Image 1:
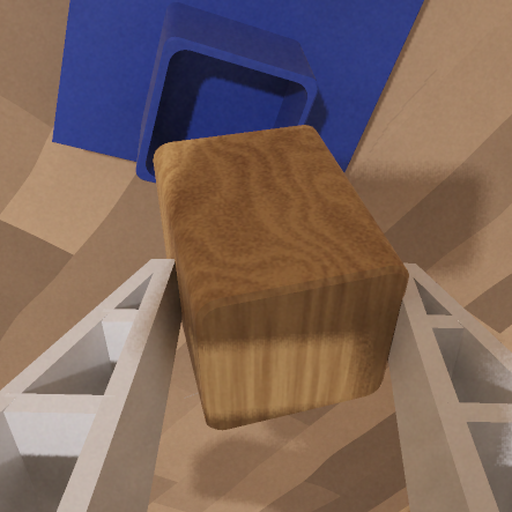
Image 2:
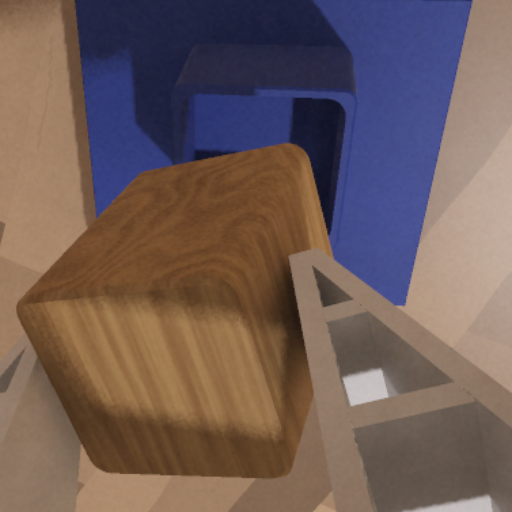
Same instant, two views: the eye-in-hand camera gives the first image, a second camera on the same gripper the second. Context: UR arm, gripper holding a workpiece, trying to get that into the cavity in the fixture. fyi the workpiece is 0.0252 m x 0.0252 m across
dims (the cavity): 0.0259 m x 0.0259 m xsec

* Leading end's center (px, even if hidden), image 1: (238, 200)
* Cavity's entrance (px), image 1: (224, 132)
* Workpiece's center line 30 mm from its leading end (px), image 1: (295, 339)
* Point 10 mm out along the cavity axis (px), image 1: (227, 157)
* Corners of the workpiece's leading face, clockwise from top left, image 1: (155, 145), (314, 124), (304, 244), (171, 268)
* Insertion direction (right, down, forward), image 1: [-0.12, -0.63, 0.77]
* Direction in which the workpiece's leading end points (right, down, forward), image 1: [-0.28, -0.67, 0.68]
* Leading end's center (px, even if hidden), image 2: (238, 240)
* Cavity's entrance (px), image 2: (258, 173)
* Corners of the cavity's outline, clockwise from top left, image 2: (179, 93), (348, 99), (329, 245), (182, 235)
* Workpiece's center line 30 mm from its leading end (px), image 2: (161, 373)
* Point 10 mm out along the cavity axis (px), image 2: (253, 201)
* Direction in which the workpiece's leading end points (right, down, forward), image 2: [0.35, -0.55, 0.76]
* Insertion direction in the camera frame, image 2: [0.17, -0.59, 0.79]
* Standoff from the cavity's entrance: 2.27 cm
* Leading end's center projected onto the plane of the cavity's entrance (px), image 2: (251, 168)
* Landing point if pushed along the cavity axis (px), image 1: (229, 137)
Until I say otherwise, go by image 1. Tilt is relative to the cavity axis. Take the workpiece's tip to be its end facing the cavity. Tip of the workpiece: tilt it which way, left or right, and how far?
9° to the right
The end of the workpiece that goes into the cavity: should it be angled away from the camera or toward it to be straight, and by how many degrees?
Away from the camera, 5°
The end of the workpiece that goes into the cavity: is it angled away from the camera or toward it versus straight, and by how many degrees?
Toward the camera, 5°
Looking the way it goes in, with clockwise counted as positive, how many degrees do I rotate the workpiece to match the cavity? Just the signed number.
+19
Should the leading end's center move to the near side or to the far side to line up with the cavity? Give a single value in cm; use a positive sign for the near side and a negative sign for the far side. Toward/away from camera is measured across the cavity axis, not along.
0.11
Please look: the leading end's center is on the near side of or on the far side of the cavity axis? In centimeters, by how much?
Far side, 0.11 cm
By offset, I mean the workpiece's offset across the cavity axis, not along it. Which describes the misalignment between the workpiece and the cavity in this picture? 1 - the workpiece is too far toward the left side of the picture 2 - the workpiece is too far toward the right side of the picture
2
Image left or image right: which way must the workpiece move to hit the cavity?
Image left
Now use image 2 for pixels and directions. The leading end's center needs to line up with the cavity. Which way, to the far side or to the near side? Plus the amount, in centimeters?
Far side, 0.05 cm
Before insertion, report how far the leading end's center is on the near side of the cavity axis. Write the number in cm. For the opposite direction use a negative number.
0.05
